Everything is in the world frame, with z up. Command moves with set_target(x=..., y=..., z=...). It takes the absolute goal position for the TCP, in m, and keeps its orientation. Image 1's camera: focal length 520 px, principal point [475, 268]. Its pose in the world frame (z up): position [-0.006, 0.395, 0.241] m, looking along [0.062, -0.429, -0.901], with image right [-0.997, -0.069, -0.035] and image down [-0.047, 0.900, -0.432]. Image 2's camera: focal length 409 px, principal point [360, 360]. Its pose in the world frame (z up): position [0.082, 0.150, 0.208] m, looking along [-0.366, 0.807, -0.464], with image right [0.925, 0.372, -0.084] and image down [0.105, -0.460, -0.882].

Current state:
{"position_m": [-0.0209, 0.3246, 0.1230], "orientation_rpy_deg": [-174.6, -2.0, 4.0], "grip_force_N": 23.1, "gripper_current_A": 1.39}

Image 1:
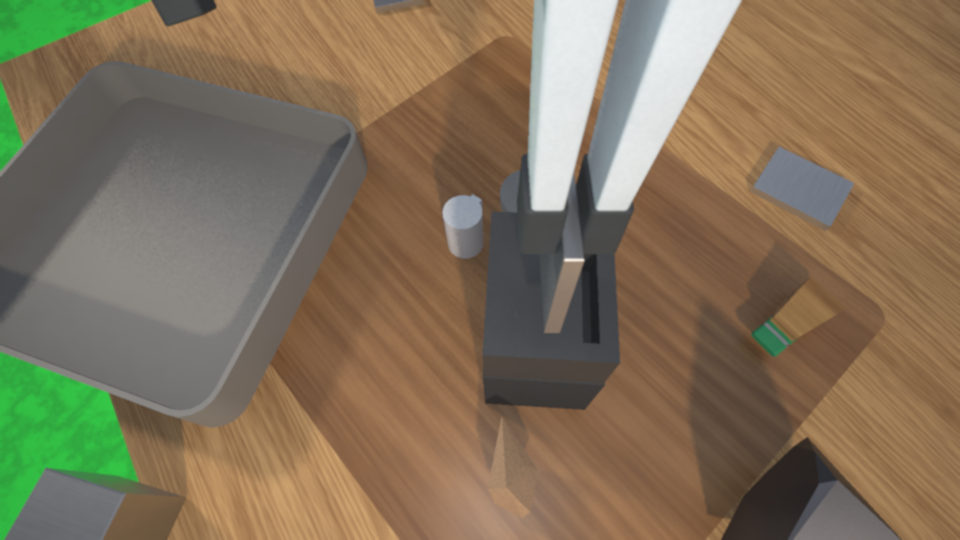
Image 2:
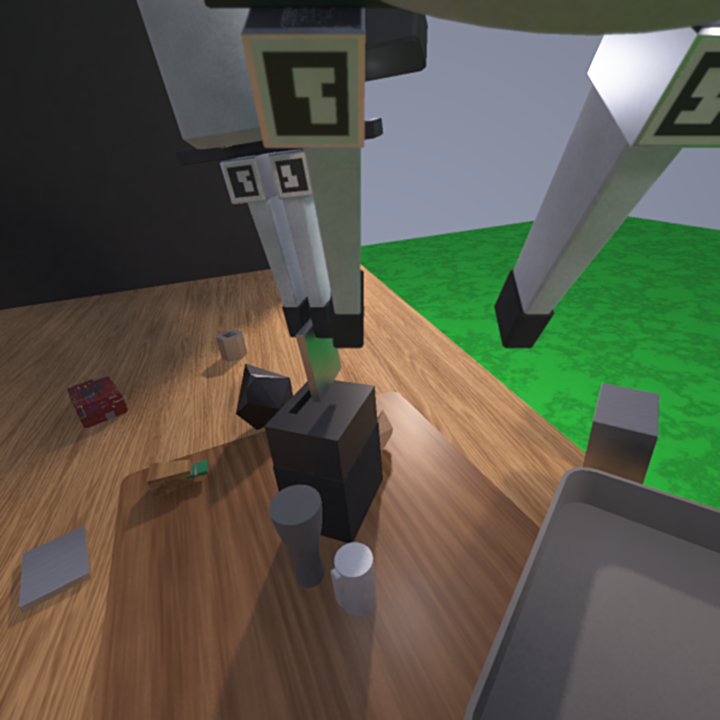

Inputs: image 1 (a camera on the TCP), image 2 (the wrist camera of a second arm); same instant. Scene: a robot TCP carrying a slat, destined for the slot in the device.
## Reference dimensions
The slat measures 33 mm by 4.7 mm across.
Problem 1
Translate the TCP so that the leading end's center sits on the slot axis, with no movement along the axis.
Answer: set_target(x=-0.0358, y=0.3227, z=0.1230)
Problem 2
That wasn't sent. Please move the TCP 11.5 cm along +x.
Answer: set_target(x=0.0941, y=0.3246, z=0.1230)
